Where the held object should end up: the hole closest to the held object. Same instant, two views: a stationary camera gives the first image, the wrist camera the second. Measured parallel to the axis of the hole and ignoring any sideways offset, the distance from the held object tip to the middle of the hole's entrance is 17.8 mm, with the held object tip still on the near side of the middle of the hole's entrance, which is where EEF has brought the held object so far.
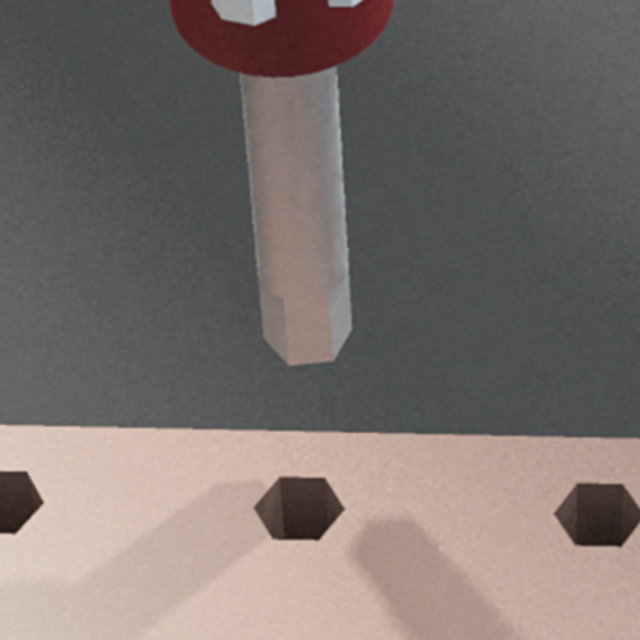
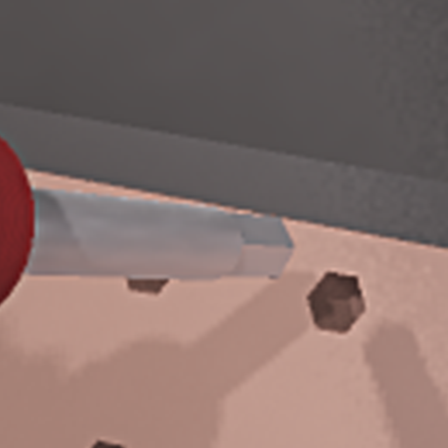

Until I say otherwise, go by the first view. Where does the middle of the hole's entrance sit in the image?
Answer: [299, 508]

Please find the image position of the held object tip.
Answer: [308, 336]

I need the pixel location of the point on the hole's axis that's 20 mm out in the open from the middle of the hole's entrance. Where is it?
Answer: [288, 369]

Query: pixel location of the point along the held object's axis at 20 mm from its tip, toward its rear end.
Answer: [297, 191]

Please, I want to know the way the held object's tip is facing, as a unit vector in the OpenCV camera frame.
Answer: [-0.03, 0.69, 0.73]

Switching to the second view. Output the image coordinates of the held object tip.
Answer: [267, 248]

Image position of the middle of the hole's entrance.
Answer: [336, 302]

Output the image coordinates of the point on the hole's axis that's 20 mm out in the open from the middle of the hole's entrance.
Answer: [235, 295]

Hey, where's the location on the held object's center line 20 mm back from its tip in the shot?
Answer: [144, 239]

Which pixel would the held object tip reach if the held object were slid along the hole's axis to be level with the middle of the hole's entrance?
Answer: [353, 259]

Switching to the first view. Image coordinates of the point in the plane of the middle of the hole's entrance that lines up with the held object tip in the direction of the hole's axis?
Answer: [316, 460]

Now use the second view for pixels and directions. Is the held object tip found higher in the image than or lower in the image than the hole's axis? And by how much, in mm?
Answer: 5.7 mm higher

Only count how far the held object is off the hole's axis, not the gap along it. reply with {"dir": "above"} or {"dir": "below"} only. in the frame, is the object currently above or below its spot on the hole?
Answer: {"dir": "above"}

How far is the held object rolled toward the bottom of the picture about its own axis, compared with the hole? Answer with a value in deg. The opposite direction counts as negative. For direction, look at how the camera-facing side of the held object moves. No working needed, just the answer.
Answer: -10

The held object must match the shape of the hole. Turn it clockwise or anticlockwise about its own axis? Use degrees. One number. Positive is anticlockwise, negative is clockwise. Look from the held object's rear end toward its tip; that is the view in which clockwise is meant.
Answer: -10

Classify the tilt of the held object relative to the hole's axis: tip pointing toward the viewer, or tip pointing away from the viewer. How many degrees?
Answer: 0°

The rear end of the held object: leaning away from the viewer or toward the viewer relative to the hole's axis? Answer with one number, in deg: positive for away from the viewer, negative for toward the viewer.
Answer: 0

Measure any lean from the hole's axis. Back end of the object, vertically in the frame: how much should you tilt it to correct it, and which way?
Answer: 2°, up

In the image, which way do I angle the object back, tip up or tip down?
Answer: Tip down

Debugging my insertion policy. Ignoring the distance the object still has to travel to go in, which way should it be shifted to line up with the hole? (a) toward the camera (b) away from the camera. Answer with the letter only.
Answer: b

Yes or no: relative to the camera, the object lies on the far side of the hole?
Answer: No
